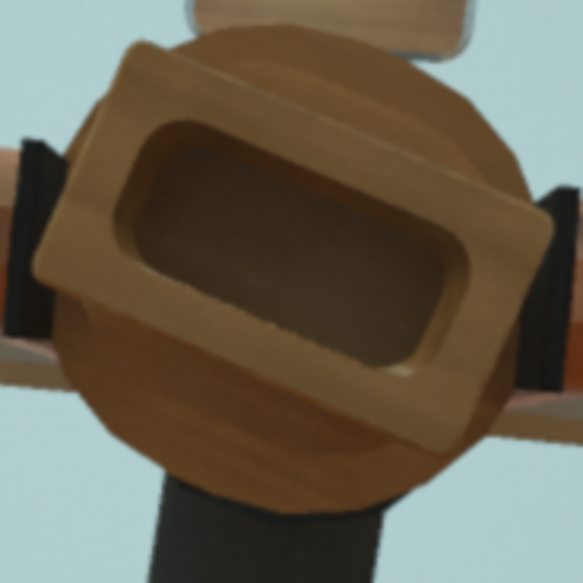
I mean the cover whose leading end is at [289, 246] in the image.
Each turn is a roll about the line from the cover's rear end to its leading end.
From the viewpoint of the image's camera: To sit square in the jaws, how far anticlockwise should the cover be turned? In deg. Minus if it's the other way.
18
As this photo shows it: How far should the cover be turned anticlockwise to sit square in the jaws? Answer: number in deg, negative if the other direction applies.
18
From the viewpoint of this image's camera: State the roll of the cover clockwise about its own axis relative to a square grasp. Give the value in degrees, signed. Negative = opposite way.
18
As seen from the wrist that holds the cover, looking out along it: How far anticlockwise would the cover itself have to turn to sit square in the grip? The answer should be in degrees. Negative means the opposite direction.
-18
